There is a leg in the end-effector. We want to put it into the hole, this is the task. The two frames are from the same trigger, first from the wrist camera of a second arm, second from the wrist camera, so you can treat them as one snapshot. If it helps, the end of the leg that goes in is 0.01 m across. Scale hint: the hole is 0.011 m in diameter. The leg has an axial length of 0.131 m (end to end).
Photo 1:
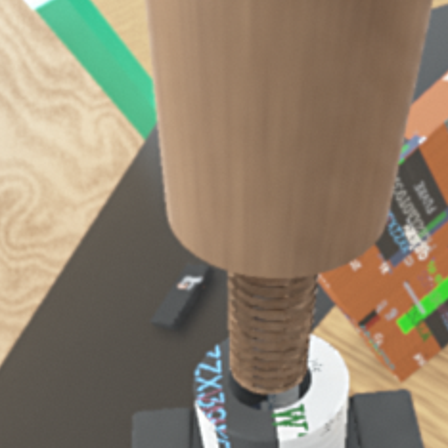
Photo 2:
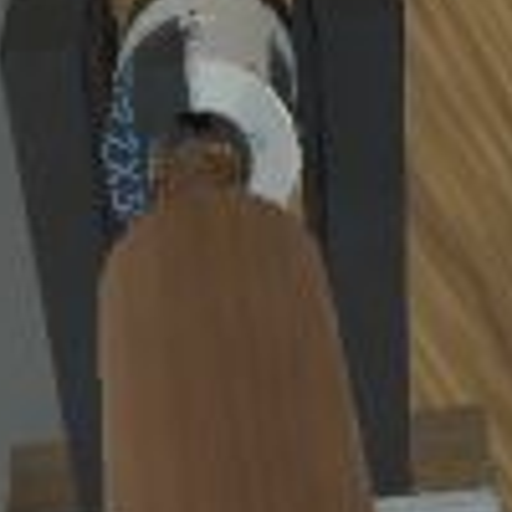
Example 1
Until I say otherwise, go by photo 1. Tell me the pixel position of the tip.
(268, 365)
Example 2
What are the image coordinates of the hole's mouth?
(270, 378)
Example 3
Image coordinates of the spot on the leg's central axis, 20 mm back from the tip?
(275, 236)
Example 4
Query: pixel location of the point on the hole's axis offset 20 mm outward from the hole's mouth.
(261, 252)
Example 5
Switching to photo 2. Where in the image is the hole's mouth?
(200, 163)
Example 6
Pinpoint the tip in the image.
(199, 185)
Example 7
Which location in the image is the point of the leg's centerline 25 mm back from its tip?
(213, 305)
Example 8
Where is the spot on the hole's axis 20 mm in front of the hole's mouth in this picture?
(194, 245)
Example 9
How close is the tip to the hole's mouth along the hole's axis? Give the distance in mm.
3.4 mm
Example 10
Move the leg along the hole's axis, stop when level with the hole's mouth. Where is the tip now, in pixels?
(200, 172)
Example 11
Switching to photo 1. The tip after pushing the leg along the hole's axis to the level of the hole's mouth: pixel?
(269, 383)
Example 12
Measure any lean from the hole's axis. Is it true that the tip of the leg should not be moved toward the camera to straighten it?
No
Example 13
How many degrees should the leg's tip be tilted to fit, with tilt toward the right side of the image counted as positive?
4°
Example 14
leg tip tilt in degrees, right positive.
-4
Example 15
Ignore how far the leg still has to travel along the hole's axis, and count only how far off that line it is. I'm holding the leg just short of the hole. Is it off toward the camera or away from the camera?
It's off toward the camera.
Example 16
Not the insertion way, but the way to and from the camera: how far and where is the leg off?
0.9 mm too close to the camera
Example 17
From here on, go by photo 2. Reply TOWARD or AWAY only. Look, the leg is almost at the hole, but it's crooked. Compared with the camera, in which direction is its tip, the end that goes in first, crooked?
TOWARD
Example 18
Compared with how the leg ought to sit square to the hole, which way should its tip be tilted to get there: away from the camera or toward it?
Away from the camera
